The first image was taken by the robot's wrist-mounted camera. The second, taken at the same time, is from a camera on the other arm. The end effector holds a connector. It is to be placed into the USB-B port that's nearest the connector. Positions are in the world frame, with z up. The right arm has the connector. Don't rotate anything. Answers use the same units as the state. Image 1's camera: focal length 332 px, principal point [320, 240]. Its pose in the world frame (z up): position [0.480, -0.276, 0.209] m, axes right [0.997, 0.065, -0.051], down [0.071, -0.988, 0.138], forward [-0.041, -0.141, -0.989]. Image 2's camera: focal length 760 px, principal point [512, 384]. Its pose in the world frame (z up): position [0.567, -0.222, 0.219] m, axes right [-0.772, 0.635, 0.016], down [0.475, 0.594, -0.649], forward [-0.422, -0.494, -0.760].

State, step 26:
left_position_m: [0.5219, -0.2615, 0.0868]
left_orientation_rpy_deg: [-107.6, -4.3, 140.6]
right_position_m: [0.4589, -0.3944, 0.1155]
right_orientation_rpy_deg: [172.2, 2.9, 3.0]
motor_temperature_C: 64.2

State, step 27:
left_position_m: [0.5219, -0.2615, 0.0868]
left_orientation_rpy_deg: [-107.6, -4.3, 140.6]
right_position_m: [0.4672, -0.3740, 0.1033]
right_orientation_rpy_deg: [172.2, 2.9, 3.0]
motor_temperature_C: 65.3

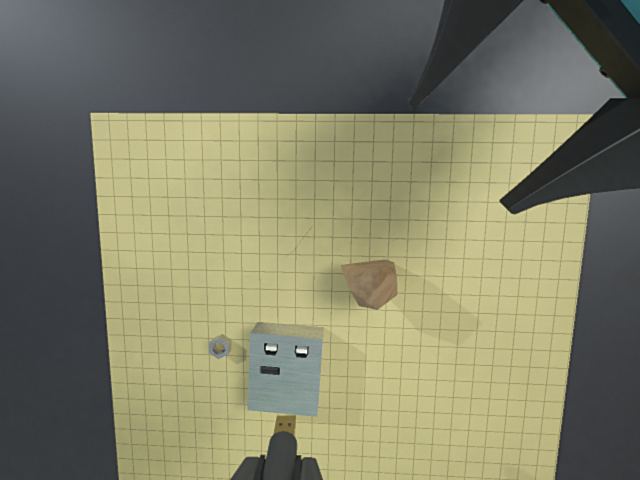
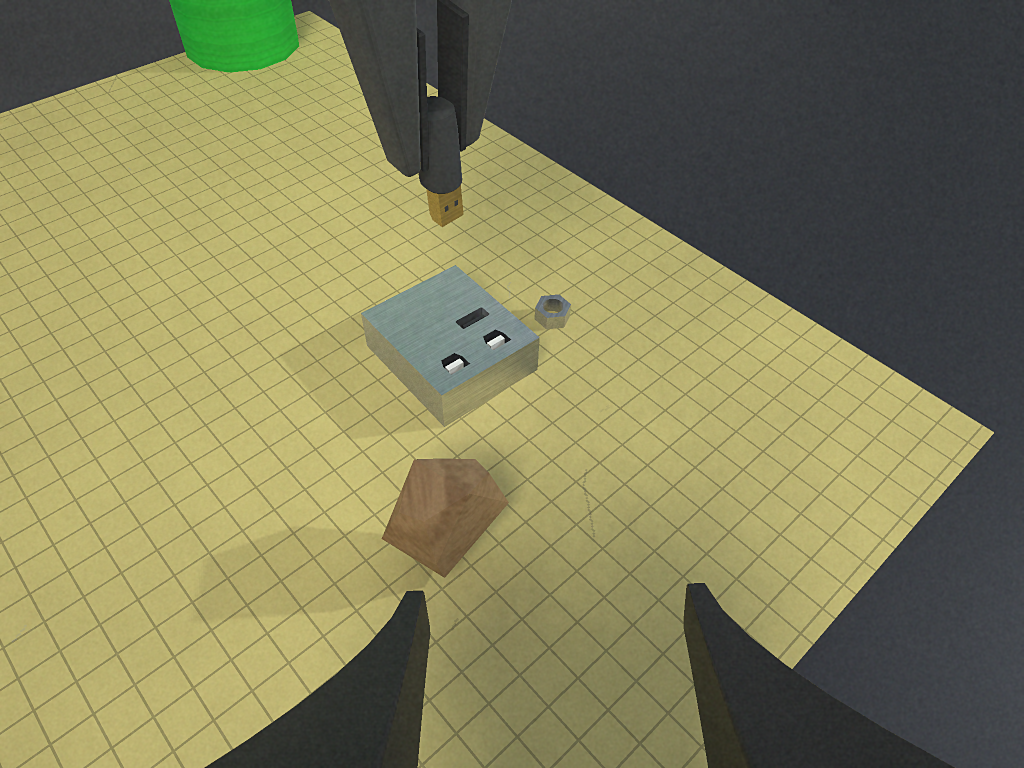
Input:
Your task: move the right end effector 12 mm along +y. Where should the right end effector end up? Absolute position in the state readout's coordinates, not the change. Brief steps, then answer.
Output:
Now at [0.4672, -0.3740, 0.1033]
Move by [0.0000, 0.0120, 0.0000]
x: 0.4672 + 0.0000 = 0.4672
y: -0.3740 + 0.0120 = -0.3620
z: 0.1033 + 0.0000 = 0.1033
Answer: [0.4672, -0.3620, 0.1033]
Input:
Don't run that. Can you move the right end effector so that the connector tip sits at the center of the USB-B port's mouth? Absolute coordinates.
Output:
[0.4667, -0.3747, 0.0386]
